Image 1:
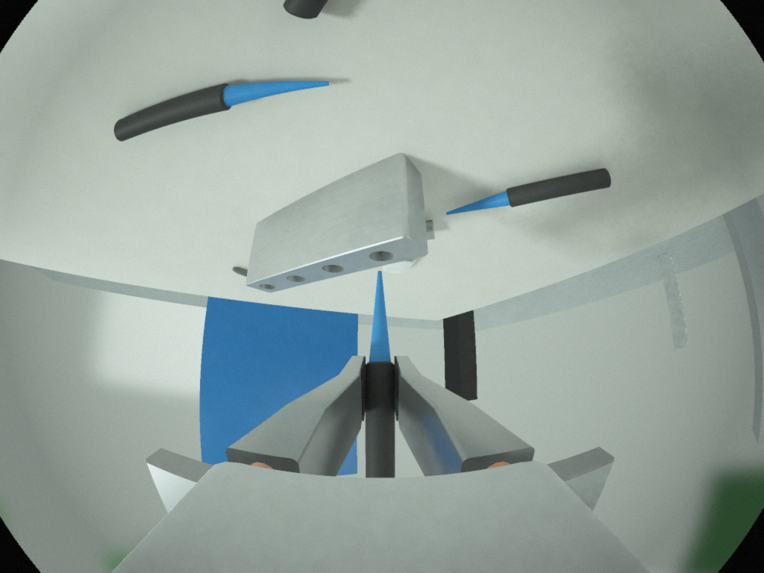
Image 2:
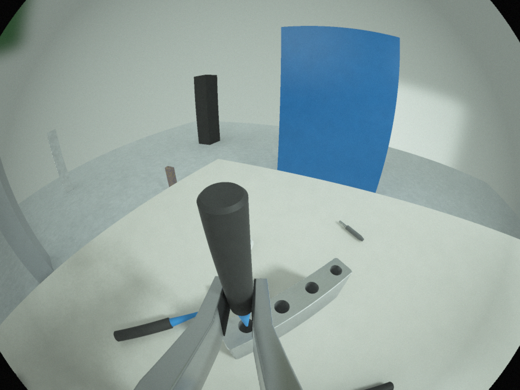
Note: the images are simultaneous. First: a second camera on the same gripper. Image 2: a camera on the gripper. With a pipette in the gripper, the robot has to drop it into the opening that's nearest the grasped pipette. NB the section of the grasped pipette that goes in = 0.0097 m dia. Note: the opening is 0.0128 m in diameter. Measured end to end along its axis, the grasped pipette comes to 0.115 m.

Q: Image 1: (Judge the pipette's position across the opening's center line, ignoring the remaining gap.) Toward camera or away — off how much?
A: 3 mm toward the camera.
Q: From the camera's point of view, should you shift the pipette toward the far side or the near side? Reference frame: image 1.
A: The far side
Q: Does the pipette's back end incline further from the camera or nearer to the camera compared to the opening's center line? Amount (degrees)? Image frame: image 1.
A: Nearer, 4.3°
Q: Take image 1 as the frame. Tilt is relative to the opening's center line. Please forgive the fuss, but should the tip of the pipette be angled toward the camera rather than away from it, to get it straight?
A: Yes
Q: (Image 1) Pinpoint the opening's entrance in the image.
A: [381, 256]
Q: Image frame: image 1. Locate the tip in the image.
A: [379, 271]
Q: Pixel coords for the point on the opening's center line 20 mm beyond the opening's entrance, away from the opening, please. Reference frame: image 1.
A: [381, 294]
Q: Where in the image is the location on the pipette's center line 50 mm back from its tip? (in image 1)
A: [380, 377]
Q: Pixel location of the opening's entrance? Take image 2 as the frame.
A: [246, 325]
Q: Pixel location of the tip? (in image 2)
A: [246, 325]
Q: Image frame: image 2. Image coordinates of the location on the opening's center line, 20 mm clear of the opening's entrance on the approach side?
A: [245, 316]
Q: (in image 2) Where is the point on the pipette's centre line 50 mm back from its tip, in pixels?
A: [241, 301]
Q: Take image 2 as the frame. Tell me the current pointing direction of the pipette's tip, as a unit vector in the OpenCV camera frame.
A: [0.00, 0.81, 0.58]
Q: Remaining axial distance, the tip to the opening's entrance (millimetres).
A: 9 mm
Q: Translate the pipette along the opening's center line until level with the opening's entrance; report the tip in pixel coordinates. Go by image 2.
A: [247, 328]
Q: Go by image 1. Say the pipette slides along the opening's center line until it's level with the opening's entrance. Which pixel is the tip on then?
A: [379, 254]
